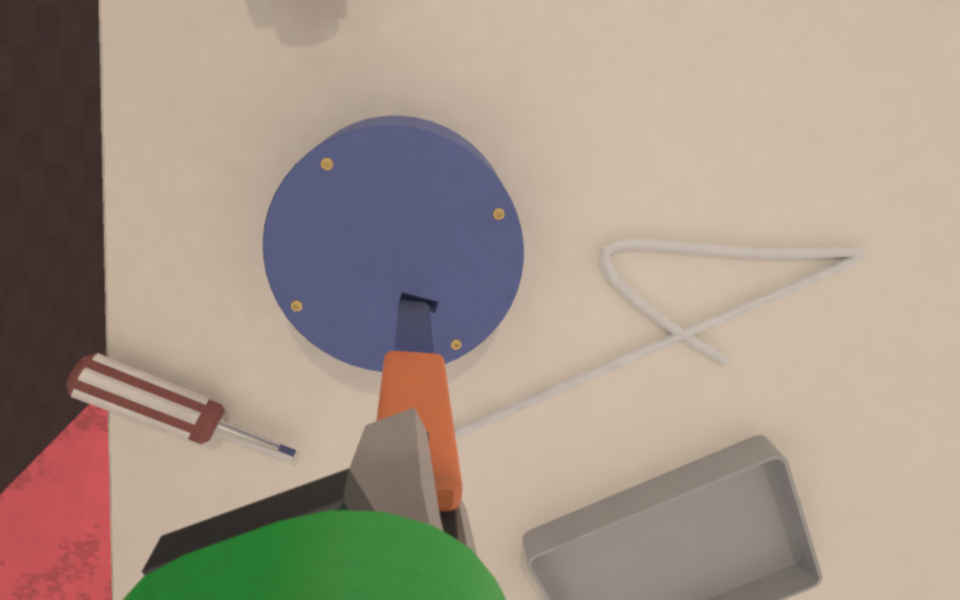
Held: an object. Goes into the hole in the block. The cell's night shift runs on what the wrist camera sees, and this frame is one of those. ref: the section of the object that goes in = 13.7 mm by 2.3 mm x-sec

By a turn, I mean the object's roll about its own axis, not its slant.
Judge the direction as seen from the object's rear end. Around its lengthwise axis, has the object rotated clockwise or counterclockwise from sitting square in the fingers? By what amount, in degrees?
Clockwise, 28.4 degrees

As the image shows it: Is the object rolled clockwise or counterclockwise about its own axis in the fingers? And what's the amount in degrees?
Clockwise, 28.4 degrees
